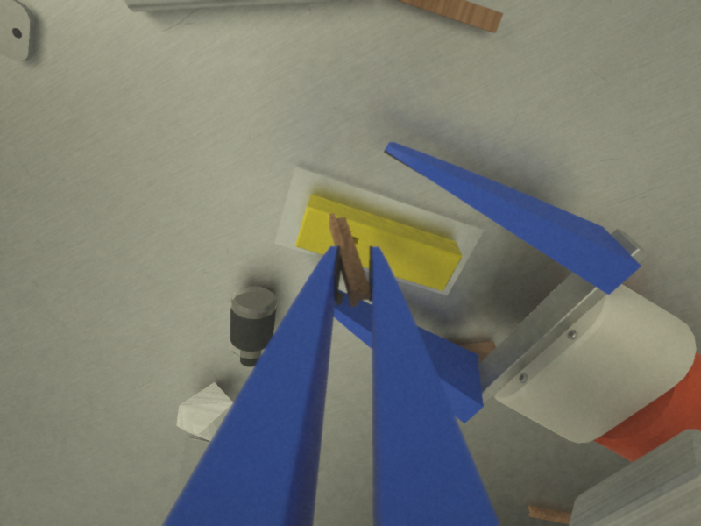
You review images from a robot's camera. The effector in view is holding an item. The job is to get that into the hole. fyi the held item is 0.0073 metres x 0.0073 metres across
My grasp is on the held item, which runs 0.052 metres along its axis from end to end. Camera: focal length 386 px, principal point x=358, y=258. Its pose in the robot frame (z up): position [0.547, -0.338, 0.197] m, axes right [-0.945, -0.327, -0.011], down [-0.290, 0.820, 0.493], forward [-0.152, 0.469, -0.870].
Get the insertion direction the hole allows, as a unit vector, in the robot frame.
[0.00, 0.00, -1.00]
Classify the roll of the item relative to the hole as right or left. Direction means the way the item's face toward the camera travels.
Left
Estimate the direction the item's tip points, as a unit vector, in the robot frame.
[0.24, -0.04, -0.97]
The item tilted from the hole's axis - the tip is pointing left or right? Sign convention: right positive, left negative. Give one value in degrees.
-13
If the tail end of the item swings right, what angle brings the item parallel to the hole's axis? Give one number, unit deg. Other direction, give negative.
-13
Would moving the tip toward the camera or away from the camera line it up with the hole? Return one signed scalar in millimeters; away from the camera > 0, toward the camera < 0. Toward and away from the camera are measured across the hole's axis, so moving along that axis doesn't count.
17.2
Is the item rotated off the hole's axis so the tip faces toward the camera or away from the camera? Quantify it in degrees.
6 degrees toward
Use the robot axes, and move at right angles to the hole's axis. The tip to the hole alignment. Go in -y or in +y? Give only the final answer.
+y
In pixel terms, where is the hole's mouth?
x=350, y=239
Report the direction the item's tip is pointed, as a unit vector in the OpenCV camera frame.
[-0.20, -0.58, 0.79]
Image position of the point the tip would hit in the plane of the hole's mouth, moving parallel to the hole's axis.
x=339, y=206
